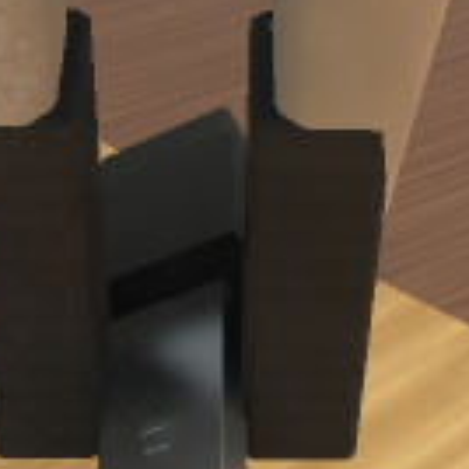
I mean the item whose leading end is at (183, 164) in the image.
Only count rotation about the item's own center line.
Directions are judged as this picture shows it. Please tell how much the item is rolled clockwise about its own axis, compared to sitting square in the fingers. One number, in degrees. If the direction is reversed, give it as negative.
-27

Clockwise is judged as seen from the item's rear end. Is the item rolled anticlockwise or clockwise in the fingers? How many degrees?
27° anticlockwise
